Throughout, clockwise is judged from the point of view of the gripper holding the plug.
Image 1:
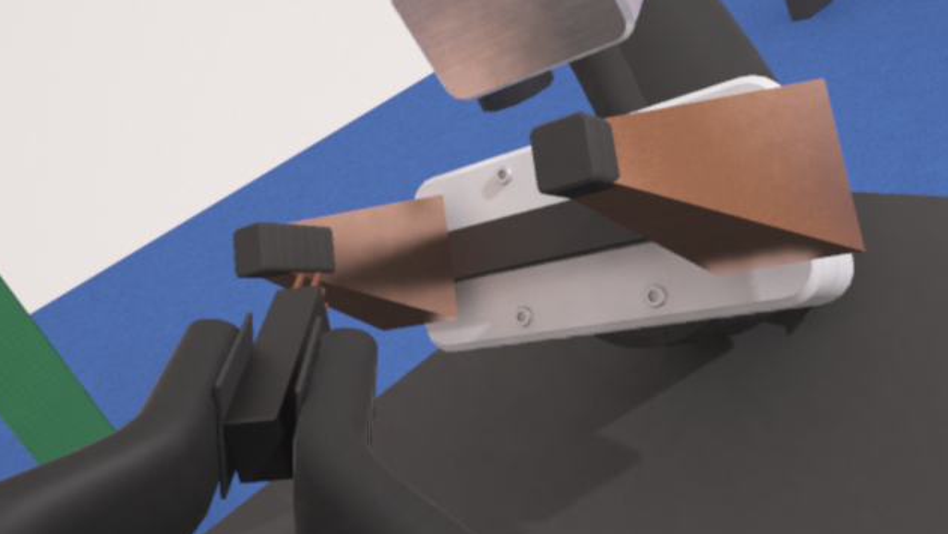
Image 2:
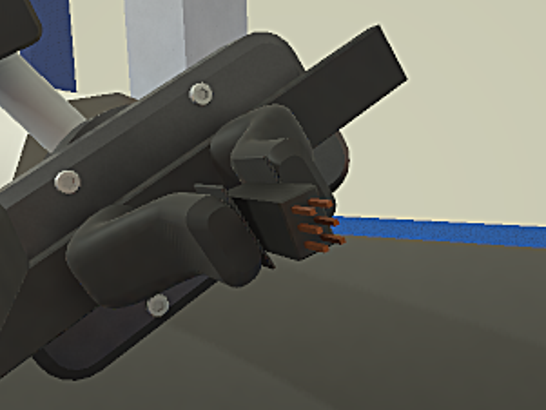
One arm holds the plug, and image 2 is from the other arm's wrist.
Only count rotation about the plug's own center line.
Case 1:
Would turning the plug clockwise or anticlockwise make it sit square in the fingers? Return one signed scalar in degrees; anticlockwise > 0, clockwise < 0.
-12
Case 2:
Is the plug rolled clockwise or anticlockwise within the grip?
anticlockwise
